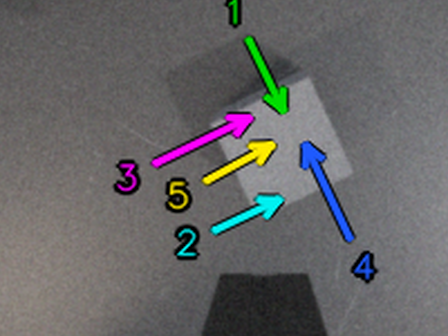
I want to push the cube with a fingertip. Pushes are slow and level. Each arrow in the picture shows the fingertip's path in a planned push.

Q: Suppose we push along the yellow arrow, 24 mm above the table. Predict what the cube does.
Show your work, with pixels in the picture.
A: The push goes from (206, 180) to (271, 145).
In the picture, it goes mostly right.
The center of mass is at (281, 139).
The push's line passes through the center of mass.
Pushing right, through the center of mass, slides it with almost no turn.
Answer: It slides along with almost no turn.
